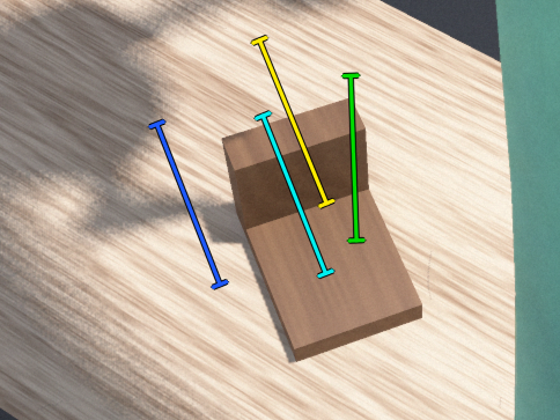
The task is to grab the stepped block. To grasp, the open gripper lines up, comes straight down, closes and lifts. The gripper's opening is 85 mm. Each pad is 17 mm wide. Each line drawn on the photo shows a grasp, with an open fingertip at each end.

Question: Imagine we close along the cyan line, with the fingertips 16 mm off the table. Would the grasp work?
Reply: Yes
